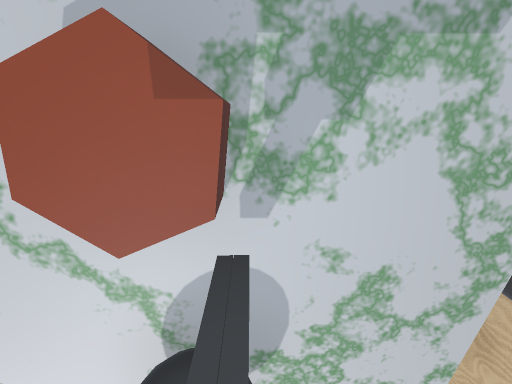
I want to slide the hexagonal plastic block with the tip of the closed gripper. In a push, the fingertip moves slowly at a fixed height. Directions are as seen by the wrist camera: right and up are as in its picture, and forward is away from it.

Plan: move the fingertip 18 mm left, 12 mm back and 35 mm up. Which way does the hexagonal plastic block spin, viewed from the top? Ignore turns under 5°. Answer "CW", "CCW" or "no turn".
CCW

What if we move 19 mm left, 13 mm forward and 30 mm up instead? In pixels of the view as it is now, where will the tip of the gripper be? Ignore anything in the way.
(198, 198)
